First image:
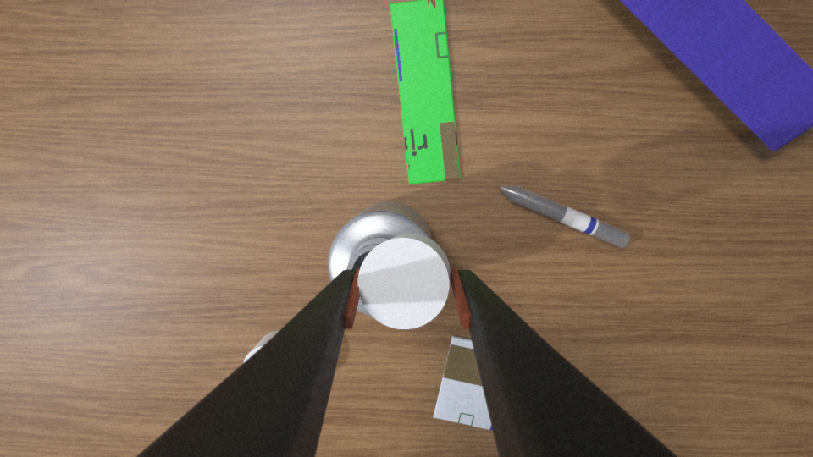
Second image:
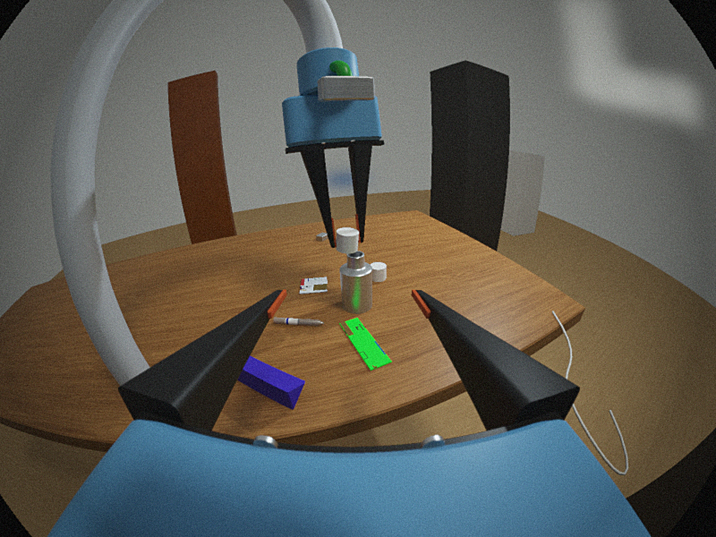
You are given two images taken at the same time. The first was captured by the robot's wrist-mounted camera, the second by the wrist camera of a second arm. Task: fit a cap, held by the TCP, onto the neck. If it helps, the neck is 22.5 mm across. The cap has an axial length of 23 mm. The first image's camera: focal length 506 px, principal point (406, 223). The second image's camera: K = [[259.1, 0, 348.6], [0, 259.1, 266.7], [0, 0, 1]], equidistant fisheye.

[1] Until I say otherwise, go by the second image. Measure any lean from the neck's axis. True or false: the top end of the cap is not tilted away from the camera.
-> True
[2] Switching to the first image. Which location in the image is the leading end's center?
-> (410, 273)
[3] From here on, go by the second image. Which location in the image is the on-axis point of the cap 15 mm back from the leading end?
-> (347, 237)
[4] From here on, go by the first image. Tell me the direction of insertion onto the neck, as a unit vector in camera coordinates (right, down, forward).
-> [0.02, -0.11, 0.99]
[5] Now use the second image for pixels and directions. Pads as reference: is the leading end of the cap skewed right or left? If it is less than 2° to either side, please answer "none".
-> Left
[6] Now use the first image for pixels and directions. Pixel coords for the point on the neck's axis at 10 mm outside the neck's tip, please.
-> (375, 281)
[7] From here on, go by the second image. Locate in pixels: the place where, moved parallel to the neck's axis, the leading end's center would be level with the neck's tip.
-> (347, 256)
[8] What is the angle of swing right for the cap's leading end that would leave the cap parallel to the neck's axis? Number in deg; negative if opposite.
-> 5.6
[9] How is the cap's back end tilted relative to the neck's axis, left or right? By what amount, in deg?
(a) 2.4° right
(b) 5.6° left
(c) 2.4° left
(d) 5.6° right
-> d
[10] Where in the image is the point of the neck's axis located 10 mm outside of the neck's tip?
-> (355, 246)
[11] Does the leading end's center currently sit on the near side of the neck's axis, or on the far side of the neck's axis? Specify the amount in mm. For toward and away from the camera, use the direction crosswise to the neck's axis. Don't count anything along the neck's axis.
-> 6.3 mm to the near side
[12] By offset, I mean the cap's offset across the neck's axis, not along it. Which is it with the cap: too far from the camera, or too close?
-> Too close to the camera, 6.3 mm.
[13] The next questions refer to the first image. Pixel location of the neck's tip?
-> (377, 275)
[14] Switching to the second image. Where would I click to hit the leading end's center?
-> (346, 248)
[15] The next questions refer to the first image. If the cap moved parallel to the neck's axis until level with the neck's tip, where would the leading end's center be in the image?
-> (411, 267)
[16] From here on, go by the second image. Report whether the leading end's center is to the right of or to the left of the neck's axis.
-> Left
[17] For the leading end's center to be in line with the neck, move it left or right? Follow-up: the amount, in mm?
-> 10.6 mm right
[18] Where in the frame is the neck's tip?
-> (355, 254)
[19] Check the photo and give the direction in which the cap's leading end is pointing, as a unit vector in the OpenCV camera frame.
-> [-0.05, 0.87, 0.49]
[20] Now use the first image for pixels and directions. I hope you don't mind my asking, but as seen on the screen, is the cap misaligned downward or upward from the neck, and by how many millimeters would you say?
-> Upward, 2.9 mm
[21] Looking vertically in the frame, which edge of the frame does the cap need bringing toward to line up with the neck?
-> The bottom edge
